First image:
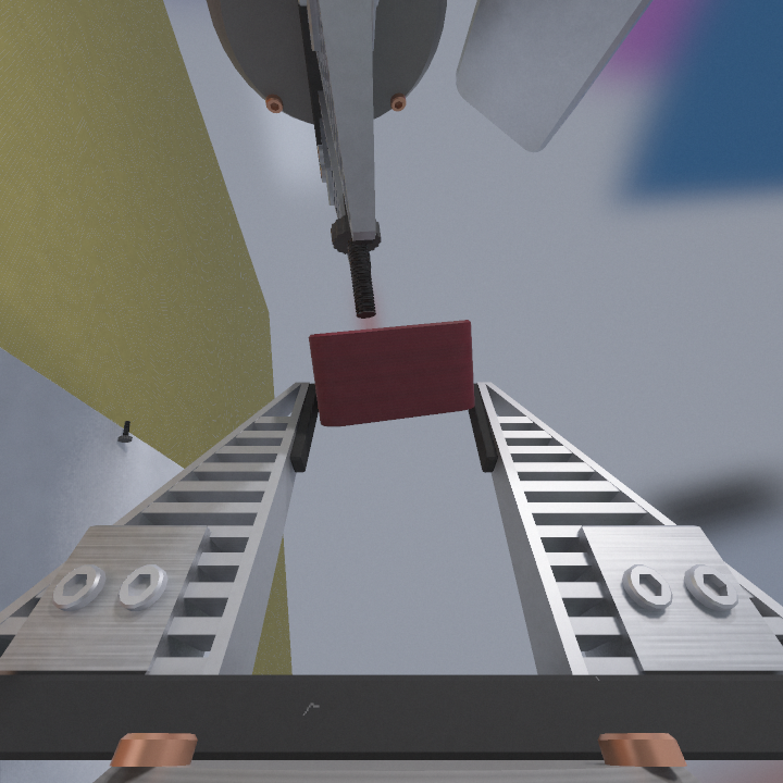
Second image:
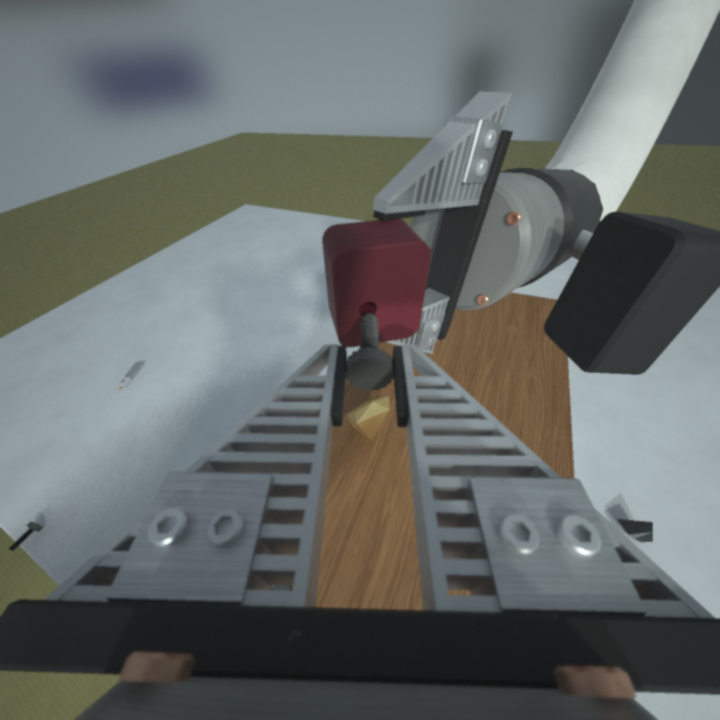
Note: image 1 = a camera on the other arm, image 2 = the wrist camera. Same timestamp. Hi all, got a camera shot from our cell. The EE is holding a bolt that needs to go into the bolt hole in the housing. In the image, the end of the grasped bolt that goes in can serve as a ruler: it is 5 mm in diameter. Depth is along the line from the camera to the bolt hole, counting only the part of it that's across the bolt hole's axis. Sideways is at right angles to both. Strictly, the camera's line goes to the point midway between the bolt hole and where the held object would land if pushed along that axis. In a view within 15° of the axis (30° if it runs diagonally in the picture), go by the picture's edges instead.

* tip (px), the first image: (366, 315)
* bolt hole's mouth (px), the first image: (374, 328)
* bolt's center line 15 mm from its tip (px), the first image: (358, 255)
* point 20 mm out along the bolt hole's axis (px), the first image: (365, 240)
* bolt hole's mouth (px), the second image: (368, 309)
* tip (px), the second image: (369, 320)
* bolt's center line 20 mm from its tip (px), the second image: (369, 369)
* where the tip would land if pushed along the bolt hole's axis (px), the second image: (366, 314)
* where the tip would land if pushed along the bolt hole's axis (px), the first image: (367, 329)
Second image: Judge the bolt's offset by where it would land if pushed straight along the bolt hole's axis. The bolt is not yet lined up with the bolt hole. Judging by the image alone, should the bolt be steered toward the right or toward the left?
Toward the right
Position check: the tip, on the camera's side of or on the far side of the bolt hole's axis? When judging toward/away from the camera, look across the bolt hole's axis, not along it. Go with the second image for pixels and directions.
far side
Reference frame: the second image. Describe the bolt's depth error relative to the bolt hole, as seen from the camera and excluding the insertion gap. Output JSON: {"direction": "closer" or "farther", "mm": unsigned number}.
{"direction": "farther", "mm": 1}
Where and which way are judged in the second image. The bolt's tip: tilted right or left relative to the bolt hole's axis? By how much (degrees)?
right, 14°
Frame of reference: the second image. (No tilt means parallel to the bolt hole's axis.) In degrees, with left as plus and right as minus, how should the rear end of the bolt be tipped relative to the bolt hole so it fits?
-14°
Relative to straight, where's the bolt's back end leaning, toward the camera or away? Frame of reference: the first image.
It's leaning away from the camera.
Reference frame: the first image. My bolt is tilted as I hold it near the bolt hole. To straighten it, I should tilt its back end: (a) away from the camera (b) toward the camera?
b
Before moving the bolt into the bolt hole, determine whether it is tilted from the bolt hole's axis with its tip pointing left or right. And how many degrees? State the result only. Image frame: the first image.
right, 1°
